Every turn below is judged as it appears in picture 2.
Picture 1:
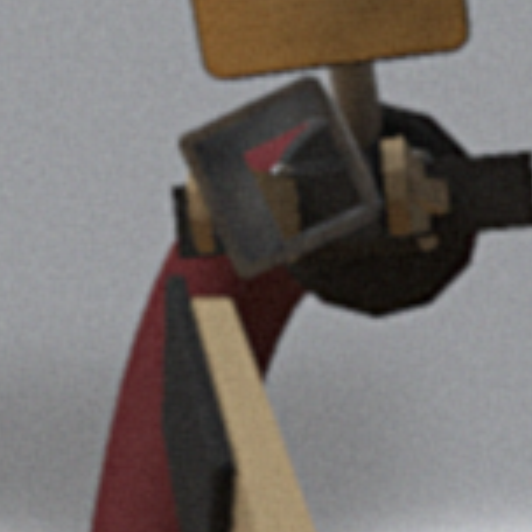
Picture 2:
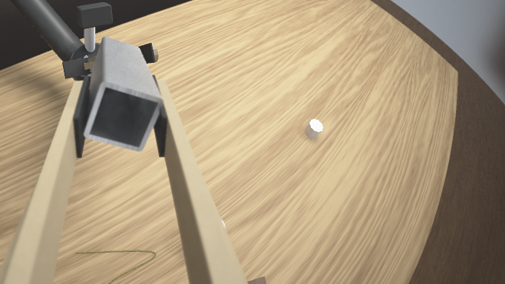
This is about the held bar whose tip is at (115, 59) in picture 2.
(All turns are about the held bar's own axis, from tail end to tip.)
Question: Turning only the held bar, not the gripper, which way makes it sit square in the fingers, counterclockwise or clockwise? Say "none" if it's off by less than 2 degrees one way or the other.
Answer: counterclockwise
